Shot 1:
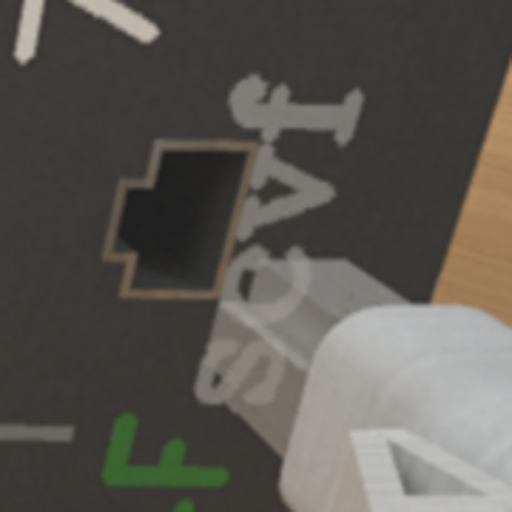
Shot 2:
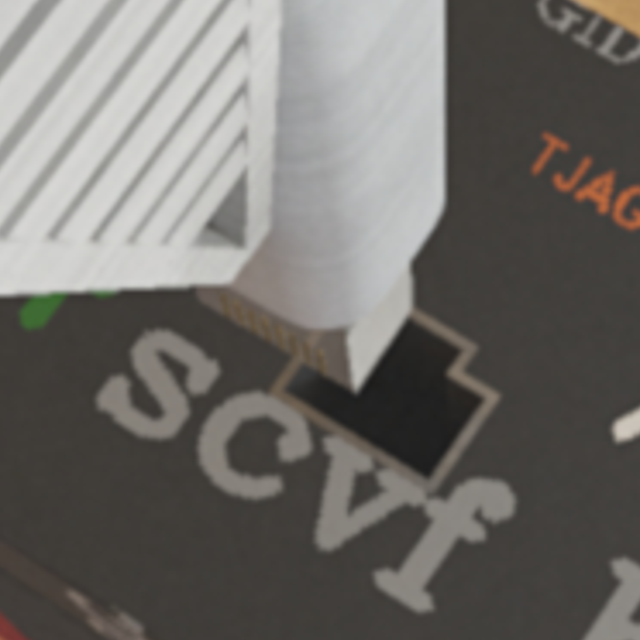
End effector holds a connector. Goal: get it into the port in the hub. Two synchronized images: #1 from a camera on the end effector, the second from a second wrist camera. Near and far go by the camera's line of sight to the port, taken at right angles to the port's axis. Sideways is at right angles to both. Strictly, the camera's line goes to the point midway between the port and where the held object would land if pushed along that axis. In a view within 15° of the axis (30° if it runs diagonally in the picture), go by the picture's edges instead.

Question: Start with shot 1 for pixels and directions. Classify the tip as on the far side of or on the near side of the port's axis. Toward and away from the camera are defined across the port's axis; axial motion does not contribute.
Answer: far side
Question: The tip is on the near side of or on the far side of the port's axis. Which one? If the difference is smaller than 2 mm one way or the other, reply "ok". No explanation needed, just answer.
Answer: far side
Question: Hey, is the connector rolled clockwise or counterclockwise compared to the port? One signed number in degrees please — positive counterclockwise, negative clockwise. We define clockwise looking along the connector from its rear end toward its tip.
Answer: 1
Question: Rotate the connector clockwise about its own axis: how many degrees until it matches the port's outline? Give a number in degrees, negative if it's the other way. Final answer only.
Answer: 1
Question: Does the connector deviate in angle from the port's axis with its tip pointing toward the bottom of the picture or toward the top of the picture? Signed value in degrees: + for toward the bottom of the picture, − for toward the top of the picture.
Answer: 0
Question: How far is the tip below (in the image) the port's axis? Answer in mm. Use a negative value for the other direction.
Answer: 2.1
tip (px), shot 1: x=281, y=330
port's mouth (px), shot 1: x=187, y=221
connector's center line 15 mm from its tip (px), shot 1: x=384, y=413
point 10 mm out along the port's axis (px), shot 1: x=240, y=261
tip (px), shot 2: x=305, y=305
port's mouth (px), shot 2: x=384, y=394
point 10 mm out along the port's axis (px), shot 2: x=378, y=339
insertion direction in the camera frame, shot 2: [0.01, 0.26, 0.97]
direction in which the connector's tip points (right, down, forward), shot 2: [0.01, 0.26, 0.97]
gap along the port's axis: 14.6 mm
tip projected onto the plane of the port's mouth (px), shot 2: x=321, y=389
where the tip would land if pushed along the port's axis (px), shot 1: x=201, y=266
